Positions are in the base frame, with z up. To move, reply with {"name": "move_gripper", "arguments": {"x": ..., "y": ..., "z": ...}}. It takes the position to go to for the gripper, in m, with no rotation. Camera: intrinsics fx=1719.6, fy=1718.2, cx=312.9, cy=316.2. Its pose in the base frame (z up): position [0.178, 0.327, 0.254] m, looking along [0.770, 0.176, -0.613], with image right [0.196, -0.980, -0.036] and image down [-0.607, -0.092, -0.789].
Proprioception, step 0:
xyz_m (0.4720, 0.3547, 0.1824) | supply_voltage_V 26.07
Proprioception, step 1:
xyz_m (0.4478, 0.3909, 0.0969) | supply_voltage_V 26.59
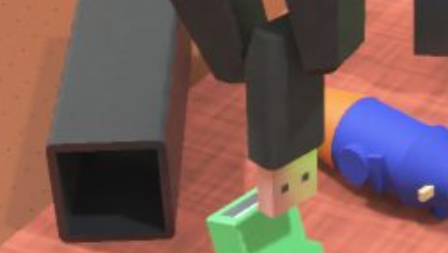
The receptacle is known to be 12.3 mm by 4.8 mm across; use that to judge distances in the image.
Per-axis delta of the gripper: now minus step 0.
(-0.0242, 0.0362, -0.0855)
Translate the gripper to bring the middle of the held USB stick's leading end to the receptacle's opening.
{"name": "move_gripper", "arguments": {"x": 0.4524, "y": 0.3998, "z": 0.0928}}
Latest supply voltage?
26.59 V
